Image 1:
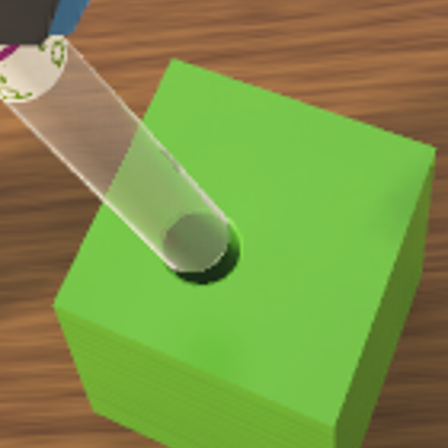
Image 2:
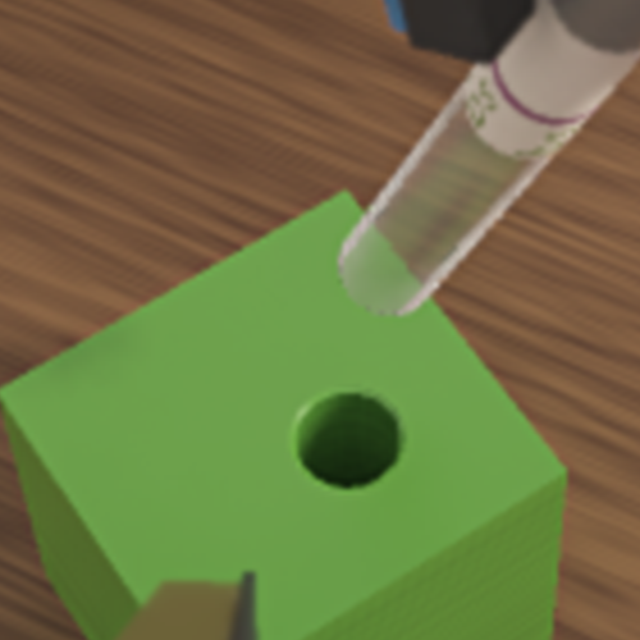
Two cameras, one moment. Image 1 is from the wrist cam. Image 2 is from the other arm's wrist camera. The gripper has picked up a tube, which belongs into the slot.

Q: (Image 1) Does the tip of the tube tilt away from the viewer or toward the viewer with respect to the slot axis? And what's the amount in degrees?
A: 4° toward
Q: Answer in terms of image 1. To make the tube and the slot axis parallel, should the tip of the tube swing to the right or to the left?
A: Left
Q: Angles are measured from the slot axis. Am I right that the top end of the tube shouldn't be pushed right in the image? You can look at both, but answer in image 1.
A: No
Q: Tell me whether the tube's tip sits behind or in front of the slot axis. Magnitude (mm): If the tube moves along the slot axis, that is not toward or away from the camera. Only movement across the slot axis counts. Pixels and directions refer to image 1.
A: 7.7 mm in front
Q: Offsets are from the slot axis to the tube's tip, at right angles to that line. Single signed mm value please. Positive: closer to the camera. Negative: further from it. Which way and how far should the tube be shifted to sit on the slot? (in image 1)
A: -7.7
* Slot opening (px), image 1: [201, 246]
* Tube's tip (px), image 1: [196, 239]
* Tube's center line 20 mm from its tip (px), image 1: [123, 162]
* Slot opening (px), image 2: [347, 437]
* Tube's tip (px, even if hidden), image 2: [384, 271]
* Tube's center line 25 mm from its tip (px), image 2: [460, 178]
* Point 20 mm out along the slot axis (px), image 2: [342, 334]
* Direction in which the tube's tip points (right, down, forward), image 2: [-0.27, 0.36, 0.89]
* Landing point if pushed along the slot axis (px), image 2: [386, 373]
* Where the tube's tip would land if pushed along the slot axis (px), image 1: [206, 303]
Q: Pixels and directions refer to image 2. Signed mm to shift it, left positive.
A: 3.9 mm
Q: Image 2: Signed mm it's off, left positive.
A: -3.9 mm
